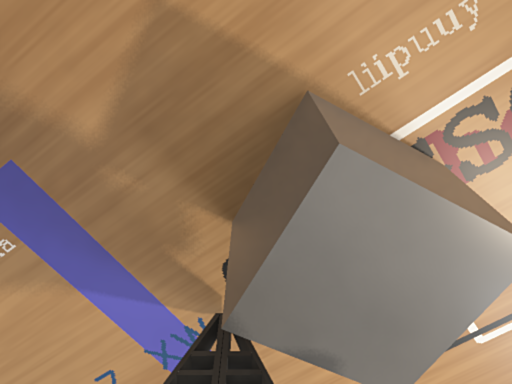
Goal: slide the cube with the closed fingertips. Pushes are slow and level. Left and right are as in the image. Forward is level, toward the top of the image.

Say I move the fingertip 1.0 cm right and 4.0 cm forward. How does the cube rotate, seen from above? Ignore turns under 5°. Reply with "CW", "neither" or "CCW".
CW

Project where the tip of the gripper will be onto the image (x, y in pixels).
(256, 217)

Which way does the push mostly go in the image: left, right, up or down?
up

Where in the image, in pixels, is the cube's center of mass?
(349, 232)

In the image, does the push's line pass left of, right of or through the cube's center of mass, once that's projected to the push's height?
Left of it

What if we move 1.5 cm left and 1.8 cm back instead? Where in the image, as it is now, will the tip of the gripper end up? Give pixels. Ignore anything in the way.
(186, 362)

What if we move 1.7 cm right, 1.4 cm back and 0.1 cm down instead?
(276, 351)

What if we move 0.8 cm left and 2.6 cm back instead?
(206, 378)

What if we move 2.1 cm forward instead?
(224, 271)
